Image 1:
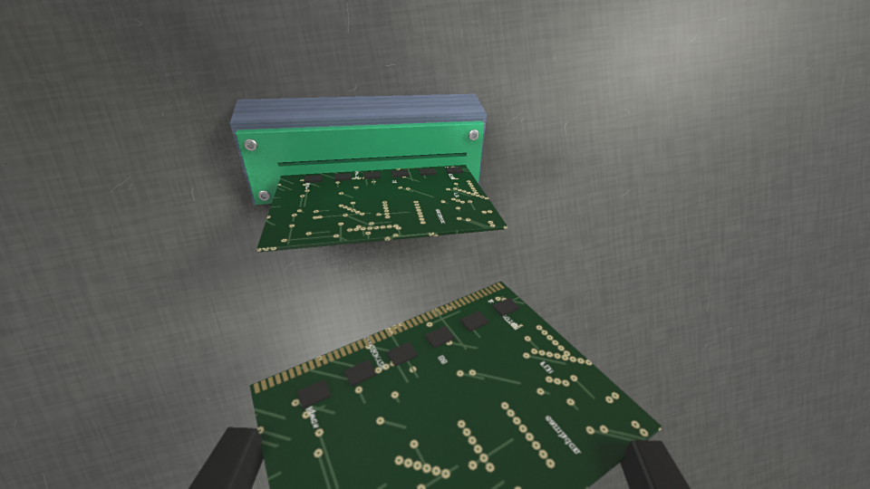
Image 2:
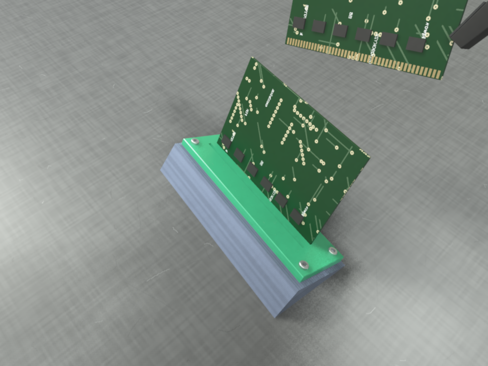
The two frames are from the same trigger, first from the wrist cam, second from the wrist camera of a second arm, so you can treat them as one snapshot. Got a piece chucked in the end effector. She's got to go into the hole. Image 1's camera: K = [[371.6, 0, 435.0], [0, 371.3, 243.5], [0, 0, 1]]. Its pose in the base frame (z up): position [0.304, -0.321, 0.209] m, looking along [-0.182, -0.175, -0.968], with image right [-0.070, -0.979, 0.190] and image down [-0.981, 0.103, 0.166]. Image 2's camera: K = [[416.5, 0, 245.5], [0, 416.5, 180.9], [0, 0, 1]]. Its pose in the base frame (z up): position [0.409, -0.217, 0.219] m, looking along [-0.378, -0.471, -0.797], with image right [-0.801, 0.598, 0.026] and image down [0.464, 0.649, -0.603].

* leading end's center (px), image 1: (394, 326)
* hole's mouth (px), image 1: (376, 159)
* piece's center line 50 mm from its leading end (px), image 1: (478, 455)
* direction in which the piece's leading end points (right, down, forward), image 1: [-0.50, -0.50, 0.71]
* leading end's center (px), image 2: (353, 59)
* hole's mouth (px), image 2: (252, 190)
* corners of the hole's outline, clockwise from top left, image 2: (210, 145), (212, 145), (302, 244), (300, 245)
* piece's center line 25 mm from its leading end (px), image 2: (365, 8)
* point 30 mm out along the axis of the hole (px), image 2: (272, 152)
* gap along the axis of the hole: 89 mm
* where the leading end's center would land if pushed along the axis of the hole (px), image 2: (283, 185)
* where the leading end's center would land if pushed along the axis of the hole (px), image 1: (376, 205)
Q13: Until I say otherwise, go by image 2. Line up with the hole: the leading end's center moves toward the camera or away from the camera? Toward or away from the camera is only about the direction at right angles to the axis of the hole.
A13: toward
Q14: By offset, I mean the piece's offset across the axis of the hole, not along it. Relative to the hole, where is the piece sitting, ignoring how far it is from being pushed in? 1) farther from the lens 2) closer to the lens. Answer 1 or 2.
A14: 1
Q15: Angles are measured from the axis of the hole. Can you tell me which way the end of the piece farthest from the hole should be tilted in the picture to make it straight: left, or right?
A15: Right
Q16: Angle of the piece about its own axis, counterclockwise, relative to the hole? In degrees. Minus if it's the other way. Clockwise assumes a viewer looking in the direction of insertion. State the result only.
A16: 1
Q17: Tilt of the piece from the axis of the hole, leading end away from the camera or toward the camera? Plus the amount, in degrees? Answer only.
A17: toward, 10 degrees
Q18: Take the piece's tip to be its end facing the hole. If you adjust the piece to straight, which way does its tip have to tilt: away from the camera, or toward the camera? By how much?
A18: Away from the camera, 10 degrees
